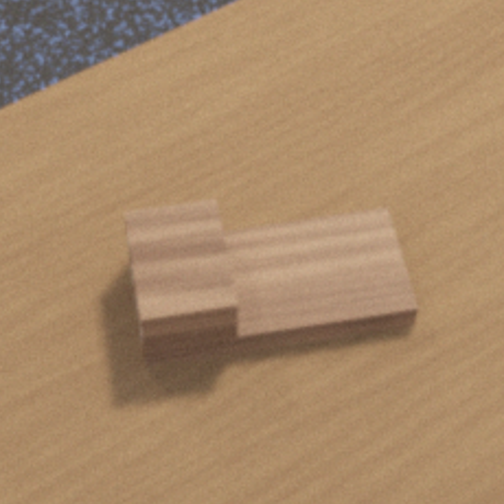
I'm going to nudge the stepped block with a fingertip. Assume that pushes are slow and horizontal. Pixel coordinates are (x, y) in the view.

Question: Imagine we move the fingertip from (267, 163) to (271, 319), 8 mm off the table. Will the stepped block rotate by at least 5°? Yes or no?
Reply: Yes

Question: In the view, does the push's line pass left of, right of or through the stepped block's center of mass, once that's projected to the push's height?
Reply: Right of it

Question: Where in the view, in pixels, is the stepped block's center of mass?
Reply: (236, 280)

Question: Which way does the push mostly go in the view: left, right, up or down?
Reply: down
